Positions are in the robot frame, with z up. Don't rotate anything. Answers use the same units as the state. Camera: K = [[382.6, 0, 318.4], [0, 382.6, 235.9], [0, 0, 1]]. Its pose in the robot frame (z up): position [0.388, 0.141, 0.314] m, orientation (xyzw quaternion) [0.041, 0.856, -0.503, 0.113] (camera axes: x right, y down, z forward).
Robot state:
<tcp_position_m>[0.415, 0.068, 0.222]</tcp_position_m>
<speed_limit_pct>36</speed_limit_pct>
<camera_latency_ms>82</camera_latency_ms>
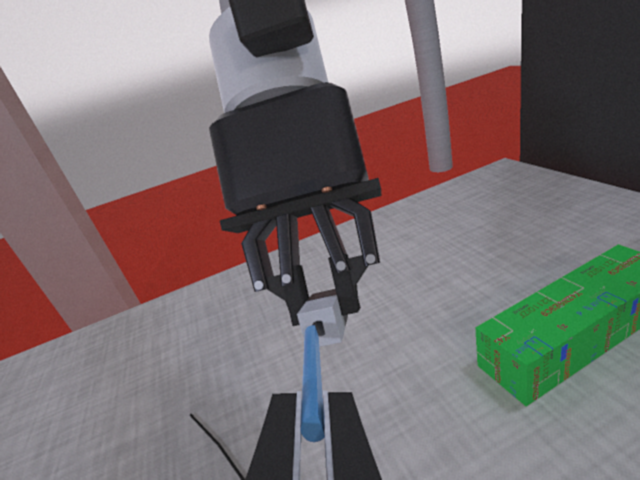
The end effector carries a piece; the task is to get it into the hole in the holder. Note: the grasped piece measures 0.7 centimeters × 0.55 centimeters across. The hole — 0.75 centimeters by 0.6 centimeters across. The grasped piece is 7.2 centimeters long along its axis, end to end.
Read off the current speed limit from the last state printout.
36%
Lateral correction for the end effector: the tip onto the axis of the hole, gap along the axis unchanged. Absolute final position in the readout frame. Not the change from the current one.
[0.413, 0.068, 0.222]
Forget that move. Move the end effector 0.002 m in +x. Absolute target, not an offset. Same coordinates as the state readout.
[0.417, 0.068, 0.222]
